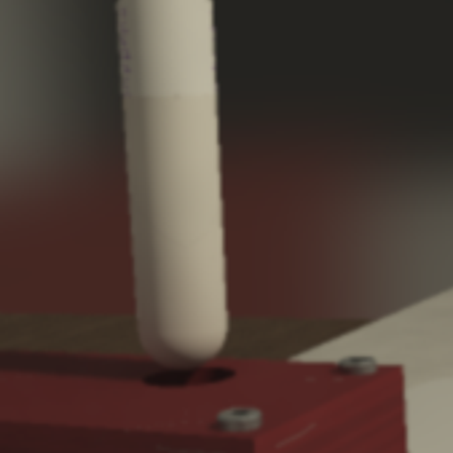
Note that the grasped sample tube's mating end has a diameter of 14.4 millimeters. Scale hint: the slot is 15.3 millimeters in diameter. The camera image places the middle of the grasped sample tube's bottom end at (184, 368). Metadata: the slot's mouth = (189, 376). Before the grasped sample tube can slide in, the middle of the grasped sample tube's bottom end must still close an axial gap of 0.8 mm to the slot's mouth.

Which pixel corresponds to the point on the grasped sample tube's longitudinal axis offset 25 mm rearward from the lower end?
(176, 215)
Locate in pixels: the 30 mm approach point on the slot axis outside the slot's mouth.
(172, 190)
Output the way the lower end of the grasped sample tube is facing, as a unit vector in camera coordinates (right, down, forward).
[0.03, 0.97, 0.25]
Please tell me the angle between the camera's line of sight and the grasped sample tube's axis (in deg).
78
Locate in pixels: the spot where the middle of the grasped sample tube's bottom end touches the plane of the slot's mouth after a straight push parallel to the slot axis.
(185, 373)
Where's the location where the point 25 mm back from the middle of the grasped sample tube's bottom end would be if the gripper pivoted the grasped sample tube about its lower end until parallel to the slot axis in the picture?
(170, 215)
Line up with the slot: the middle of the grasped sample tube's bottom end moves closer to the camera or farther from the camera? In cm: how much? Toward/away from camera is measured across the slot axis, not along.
0.29 cm closer
